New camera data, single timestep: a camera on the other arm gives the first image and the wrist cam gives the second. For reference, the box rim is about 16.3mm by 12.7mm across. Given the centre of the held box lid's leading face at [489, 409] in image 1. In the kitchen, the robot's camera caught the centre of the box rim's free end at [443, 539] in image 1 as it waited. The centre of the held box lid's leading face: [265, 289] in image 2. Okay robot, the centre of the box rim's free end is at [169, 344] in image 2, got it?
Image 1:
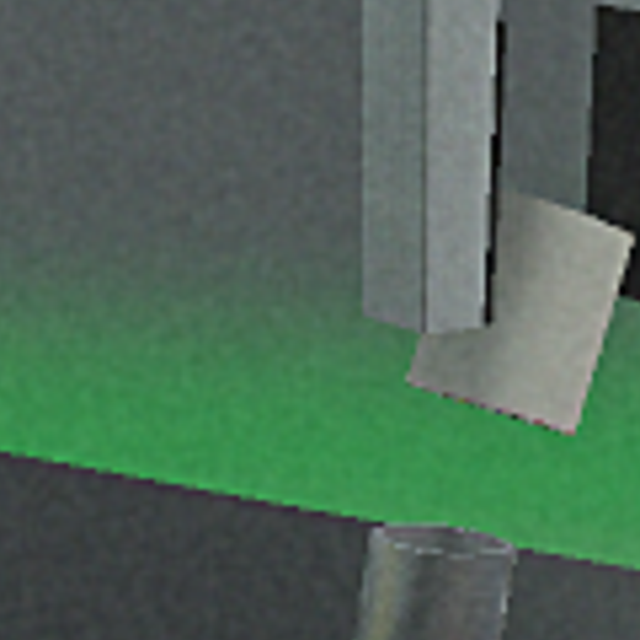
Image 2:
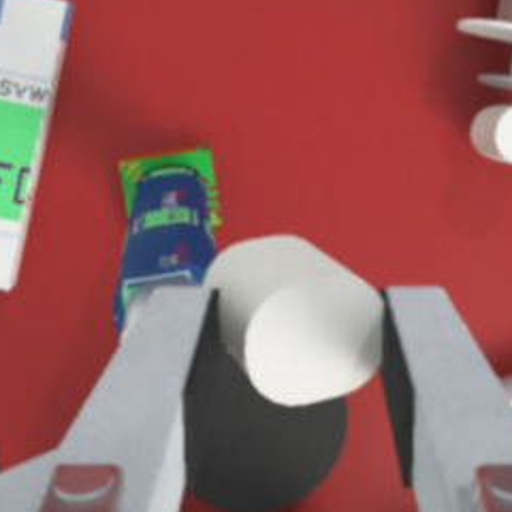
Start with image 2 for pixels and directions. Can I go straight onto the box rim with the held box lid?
Not yet. Tilt the held box lid's rear end 12.1 degrees left, pivoting on its leading end. Roll it 3.0 degrees counterclockwise, as seen from its rear end. Shift the held box lid 17 mm left and 12 mm to the far side. Then push it straight on.
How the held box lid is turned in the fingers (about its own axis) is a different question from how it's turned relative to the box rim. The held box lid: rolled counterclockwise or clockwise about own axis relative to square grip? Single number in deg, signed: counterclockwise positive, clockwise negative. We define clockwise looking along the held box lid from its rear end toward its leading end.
4.5
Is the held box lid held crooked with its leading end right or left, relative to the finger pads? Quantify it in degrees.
20.3 degrees left
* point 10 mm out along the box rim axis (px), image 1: [457, 446]
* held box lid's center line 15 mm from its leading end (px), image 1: [528, 281]
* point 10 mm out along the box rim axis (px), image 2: [168, 369]
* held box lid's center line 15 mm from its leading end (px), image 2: [297, 320]
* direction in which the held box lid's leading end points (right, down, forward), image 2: [-0.35, -0.15, 0.93]
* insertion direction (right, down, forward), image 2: [-0.14, -0.17, 0.97]
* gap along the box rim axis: 11 mm
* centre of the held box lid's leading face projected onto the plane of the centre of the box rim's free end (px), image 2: [258, 267]
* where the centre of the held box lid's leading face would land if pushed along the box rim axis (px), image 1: [474, 508]
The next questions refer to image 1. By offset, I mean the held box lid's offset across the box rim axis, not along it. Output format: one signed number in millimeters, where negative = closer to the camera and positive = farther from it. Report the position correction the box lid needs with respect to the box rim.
-20
